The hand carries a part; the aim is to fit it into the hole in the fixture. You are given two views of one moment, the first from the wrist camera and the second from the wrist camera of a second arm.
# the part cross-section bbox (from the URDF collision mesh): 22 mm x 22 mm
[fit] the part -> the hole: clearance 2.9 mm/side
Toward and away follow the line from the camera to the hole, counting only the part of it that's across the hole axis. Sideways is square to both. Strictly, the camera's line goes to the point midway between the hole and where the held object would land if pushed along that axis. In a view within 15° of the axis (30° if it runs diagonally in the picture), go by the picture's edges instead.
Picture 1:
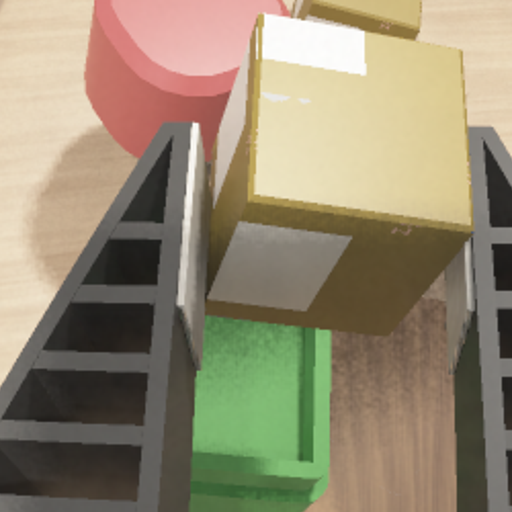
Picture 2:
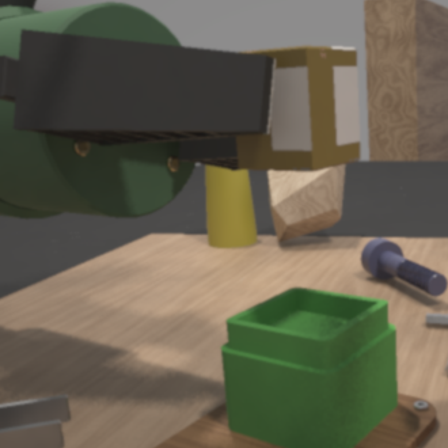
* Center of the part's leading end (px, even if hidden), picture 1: (297, 242)
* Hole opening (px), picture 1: (225, 365)
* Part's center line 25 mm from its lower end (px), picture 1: (356, 131)
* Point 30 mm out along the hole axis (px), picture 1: (267, 283)
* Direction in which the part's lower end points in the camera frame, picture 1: [-0.26, 0.46, 0.85]
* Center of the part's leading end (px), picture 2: (300, 165)
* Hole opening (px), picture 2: (308, 310)
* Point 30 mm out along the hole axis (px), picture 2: (302, 200)
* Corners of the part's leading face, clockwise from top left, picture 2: (241, 169), (291, 159), (357, 160), (312, 171)
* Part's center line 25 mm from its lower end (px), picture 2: (294, 62)
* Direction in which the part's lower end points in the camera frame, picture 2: [0.05, 0.97, 0.24]
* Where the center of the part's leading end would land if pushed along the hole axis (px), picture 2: (309, 313)
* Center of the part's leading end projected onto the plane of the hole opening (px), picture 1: (235, 358)
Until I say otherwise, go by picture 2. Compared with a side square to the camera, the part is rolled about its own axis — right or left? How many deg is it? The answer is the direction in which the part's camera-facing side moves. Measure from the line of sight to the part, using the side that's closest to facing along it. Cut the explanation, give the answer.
Left, 35°
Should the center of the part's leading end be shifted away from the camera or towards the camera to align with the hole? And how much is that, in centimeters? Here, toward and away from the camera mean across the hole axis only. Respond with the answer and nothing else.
Away, 0.20 cm
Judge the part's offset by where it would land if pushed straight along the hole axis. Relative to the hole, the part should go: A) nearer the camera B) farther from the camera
B
